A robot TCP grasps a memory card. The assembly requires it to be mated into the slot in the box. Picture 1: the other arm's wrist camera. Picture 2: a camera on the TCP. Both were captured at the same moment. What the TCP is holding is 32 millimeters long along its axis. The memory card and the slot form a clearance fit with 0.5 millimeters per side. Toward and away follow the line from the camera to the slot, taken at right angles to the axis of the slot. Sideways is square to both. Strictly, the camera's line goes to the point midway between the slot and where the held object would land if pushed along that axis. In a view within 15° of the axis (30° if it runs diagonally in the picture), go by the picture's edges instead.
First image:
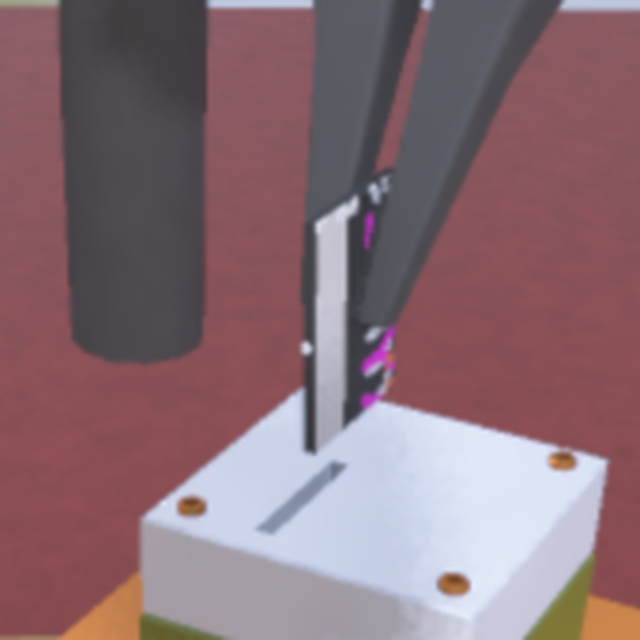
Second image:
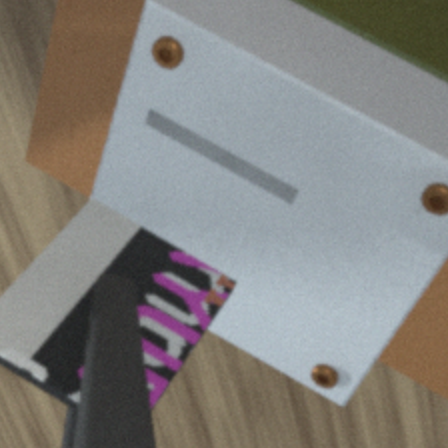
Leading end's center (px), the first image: (348, 420)
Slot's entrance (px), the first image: (303, 496)
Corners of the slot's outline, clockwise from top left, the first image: (254, 529), (331, 460), (349, 465), (272, 535)
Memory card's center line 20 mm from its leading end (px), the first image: (351, 283)
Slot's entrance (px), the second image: (220, 156)
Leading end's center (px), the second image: (163, 243)
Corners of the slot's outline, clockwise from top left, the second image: (149, 108), (299, 190), (292, 205), (144, 123)
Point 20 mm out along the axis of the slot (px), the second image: (159, 235)
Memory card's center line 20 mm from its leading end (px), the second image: (94, 329)
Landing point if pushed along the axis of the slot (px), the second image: (205, 188)
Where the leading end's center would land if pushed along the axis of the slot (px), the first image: (343, 509)
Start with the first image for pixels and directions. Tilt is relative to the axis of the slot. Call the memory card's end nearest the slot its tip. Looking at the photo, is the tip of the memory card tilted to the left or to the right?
To the right.
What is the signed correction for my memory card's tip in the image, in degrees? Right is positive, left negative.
-2°
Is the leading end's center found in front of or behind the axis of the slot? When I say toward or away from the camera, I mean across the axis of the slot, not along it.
In front
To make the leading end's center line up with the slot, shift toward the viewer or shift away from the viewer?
Away
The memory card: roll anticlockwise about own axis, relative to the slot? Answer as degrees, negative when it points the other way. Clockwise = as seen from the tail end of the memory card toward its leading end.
-1
